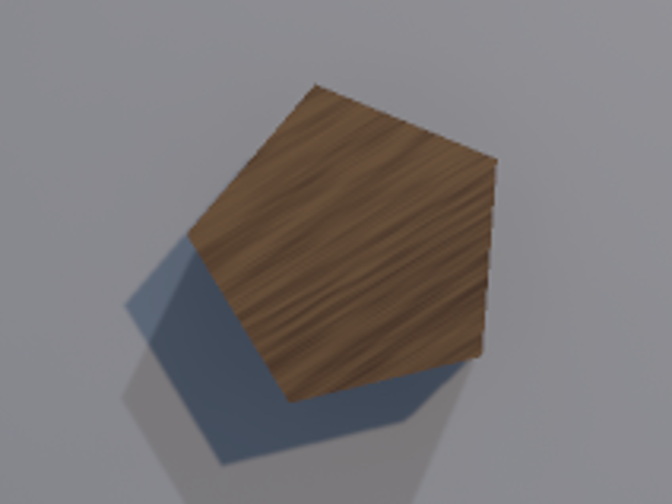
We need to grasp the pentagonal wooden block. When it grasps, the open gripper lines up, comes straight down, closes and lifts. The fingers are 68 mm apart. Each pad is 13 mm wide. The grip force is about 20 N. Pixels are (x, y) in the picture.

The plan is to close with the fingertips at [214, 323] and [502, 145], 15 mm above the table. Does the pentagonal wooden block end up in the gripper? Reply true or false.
true
